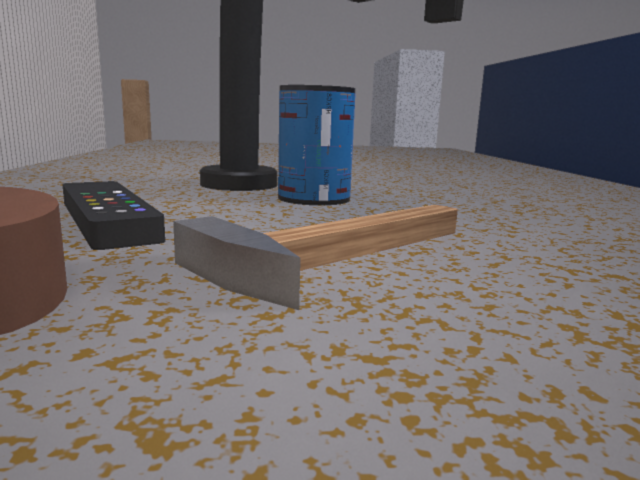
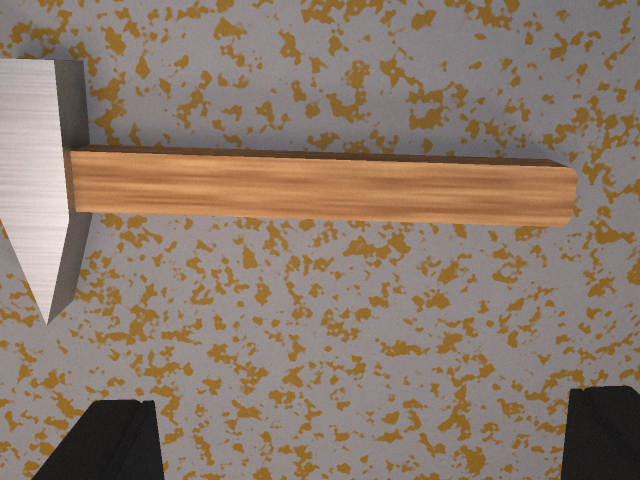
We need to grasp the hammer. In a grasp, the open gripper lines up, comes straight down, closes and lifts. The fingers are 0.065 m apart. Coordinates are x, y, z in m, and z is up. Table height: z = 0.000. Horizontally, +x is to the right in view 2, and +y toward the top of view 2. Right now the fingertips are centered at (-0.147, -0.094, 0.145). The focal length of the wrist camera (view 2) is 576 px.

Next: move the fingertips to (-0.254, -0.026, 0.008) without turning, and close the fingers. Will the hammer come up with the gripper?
Yes

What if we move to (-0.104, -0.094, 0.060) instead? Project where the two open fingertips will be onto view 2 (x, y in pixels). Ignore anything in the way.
(374, 274) and (589, 268)

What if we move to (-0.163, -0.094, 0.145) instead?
(64, 455) and (463, 445)

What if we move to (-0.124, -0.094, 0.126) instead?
(303, 392) and (638, 383)

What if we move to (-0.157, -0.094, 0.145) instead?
(96, 455) and (496, 445)

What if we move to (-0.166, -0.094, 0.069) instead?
(164, 286) and (390, 279)
